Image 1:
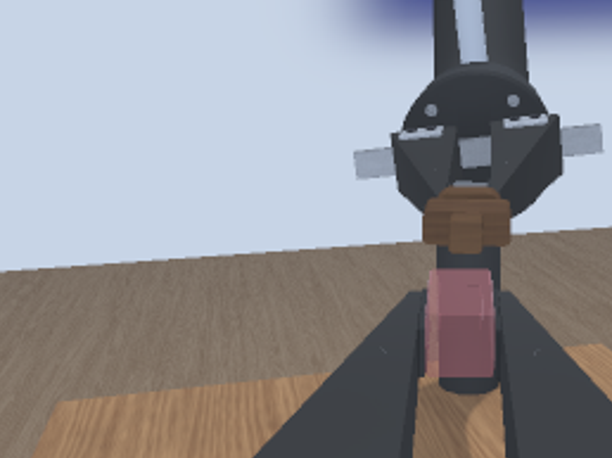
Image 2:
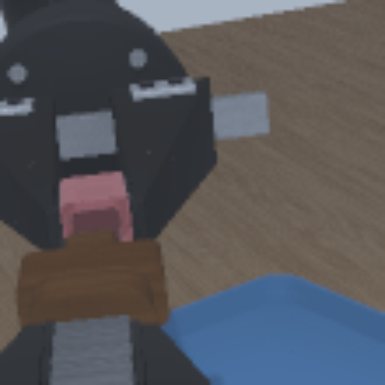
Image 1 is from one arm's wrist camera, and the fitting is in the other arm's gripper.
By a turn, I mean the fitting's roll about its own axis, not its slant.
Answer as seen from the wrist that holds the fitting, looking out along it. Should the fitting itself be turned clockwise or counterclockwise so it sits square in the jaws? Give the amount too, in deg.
Clockwise, 7 degrees
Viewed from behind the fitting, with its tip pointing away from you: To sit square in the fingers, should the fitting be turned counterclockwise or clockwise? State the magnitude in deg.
Clockwise, 7 degrees
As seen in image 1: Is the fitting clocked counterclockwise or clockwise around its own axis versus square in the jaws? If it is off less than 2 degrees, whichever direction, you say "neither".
Clockwise
